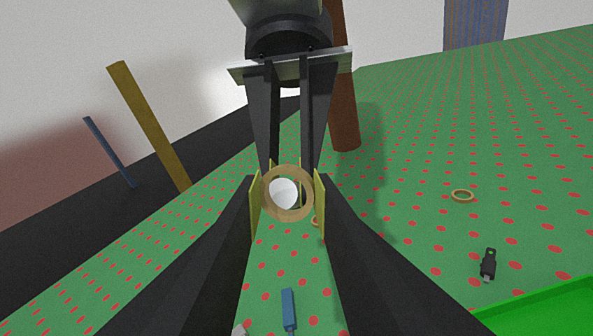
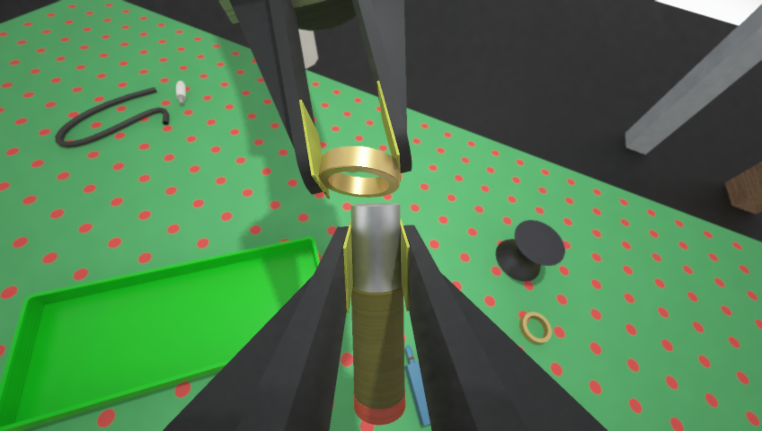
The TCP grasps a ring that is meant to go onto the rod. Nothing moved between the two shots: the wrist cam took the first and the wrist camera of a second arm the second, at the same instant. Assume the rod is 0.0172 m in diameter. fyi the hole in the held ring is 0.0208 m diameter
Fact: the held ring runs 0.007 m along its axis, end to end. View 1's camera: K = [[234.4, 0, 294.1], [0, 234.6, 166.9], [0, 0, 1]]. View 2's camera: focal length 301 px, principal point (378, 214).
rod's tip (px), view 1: (281, 193)
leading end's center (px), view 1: (288, 190)
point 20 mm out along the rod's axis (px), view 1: (271, 192)
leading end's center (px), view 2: (359, 184)
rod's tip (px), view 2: (375, 204)
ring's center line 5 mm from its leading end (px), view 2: (360, 170)
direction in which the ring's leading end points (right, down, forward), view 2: [-0.07, 0.96, -0.27]
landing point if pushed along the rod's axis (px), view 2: (359, 205)
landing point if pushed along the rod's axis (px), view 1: (291, 191)
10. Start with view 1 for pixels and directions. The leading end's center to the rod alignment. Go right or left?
left
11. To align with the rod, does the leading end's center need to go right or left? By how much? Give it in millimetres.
left, 5 mm
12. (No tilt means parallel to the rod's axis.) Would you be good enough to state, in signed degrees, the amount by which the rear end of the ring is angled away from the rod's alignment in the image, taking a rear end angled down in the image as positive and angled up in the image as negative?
+22°
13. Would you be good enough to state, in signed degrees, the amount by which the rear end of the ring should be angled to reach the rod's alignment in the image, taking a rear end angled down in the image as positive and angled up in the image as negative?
-22°
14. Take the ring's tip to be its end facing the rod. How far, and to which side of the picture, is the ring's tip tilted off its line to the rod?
5° to the right
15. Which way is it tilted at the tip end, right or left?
right
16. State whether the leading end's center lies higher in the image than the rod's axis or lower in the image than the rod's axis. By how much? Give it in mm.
higher, 1 mm
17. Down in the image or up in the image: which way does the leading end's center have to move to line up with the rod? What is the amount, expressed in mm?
down, 1 mm
